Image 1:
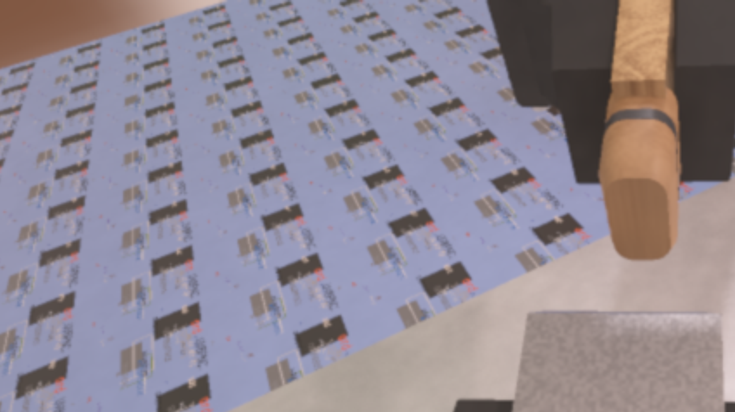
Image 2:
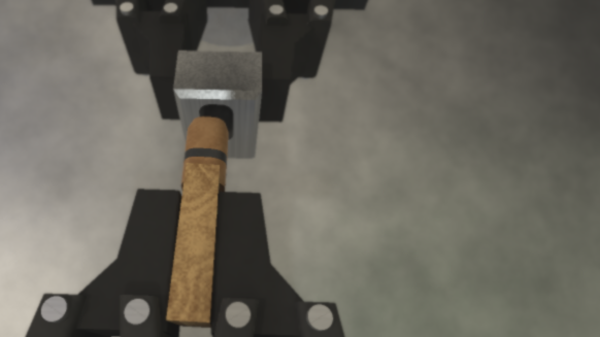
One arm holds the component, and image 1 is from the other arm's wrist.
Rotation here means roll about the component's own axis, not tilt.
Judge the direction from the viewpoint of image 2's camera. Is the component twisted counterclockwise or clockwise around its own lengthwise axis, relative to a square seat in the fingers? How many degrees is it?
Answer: clockwise, 1°
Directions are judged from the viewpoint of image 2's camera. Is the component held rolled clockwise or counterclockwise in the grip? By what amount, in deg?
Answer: clockwise, 1°
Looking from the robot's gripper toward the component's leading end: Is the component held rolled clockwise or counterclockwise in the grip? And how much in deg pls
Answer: clockwise, 1°
